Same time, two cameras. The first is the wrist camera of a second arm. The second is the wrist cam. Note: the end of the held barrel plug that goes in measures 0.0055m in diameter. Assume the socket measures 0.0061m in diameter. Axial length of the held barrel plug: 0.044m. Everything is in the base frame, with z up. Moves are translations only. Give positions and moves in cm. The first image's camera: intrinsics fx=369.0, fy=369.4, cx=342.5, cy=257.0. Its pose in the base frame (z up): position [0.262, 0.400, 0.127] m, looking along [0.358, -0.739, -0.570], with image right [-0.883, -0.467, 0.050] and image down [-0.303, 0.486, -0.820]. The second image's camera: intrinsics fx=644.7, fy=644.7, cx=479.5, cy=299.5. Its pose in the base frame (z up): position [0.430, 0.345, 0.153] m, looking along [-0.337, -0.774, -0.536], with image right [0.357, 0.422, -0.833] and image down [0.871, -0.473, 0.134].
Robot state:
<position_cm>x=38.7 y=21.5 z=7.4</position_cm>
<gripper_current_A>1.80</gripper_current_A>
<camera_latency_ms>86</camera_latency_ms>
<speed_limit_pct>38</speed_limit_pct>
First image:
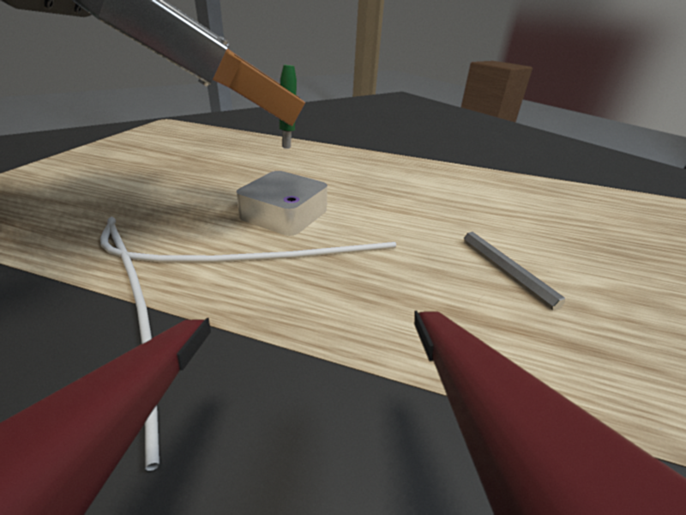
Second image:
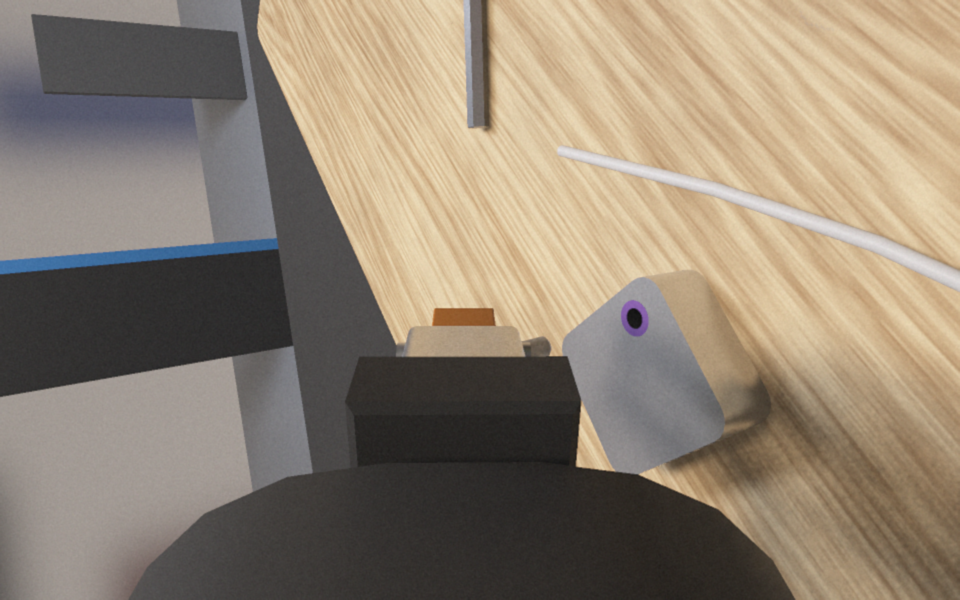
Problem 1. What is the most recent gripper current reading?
1.80 A
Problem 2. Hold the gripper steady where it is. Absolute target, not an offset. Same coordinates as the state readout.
x=38.7 y=21.5 z=7.4
